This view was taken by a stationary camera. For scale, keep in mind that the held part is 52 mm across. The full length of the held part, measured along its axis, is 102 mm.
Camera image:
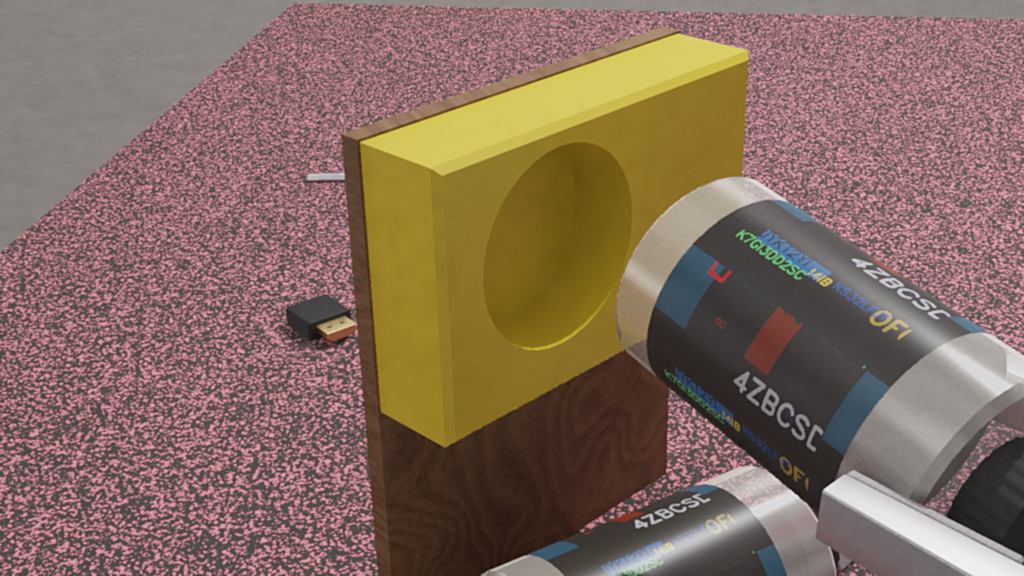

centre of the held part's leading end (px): (694, 269)
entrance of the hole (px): (561, 247)
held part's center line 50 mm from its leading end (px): (843, 380)
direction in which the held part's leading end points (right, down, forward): [-0.57, -0.50, 0.65]
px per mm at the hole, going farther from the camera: 2.4
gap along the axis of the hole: 40.5 mm
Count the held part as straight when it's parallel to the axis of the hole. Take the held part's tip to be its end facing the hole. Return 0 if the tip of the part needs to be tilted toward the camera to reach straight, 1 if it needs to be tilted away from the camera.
0
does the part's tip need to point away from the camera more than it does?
no
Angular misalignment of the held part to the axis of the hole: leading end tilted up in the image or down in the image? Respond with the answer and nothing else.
up
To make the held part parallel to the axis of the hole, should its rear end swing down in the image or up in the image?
up
